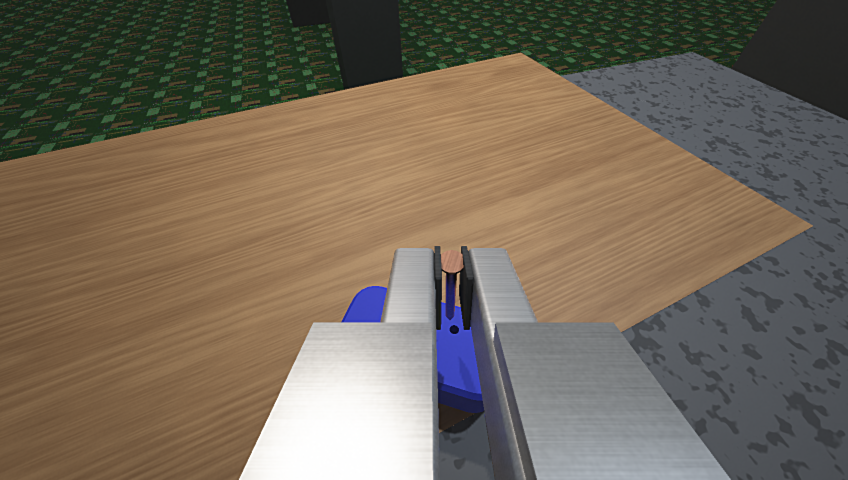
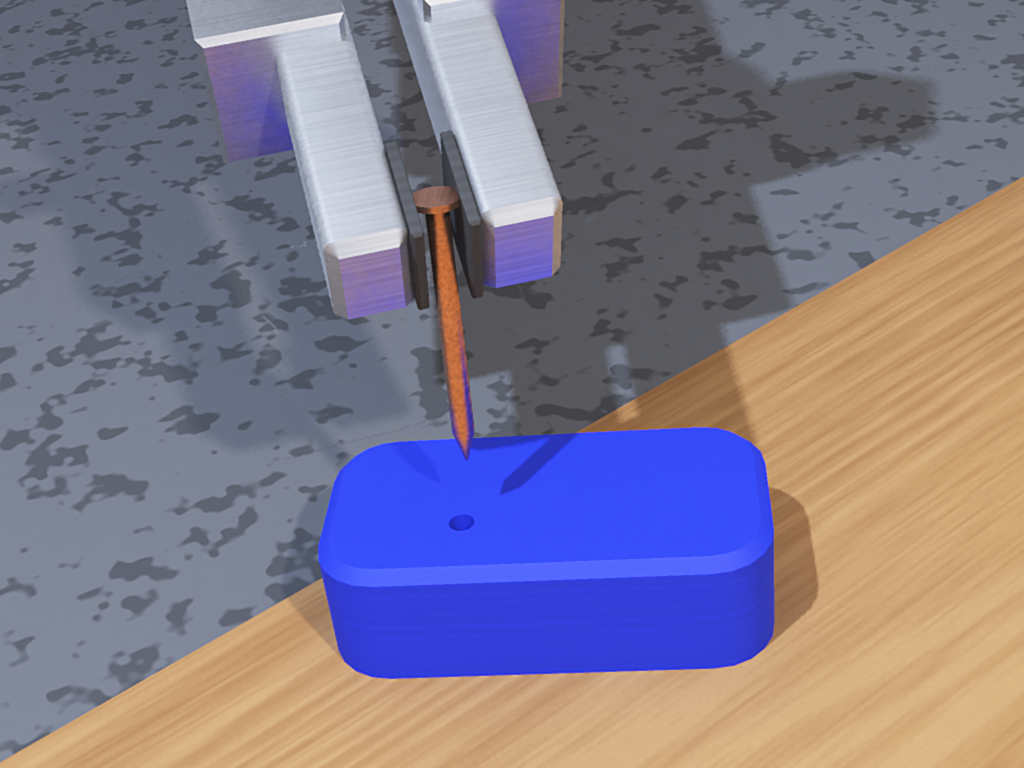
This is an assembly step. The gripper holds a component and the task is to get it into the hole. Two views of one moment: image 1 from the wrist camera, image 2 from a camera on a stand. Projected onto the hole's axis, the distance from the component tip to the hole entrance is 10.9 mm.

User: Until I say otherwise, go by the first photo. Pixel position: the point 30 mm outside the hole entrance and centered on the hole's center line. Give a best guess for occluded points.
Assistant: (458, 292)
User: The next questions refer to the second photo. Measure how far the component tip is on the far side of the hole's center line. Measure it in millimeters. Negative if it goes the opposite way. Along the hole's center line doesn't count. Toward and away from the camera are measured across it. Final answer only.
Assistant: +1.3
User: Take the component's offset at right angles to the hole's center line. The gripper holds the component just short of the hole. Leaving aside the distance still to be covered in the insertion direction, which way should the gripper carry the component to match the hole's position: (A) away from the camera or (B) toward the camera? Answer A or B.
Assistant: B
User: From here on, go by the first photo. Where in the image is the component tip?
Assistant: (449, 319)
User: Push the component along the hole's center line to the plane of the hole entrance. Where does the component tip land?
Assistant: (448, 331)
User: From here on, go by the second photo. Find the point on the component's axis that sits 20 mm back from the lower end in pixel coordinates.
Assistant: (453, 343)
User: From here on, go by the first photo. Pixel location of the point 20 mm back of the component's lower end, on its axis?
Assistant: (450, 297)
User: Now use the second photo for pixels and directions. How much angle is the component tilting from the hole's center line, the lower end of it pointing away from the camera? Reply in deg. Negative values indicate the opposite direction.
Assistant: -5
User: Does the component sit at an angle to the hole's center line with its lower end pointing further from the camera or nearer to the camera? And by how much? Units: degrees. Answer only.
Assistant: 5 deg nearer
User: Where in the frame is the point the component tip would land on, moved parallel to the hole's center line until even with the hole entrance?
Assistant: (475, 515)
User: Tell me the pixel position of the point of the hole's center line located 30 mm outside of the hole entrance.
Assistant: (437, 362)
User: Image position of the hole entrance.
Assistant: (461, 522)
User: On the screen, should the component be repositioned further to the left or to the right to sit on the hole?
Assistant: It should be repositioned further to the left.
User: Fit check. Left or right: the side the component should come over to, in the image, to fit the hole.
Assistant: Left
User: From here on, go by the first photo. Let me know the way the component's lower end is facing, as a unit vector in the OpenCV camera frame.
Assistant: [0.04, 0.58, 0.81]
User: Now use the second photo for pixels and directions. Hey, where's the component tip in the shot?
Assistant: (466, 459)
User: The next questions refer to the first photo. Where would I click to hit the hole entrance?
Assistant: (454, 329)
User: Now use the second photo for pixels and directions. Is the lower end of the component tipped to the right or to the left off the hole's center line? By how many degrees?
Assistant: 1 deg left
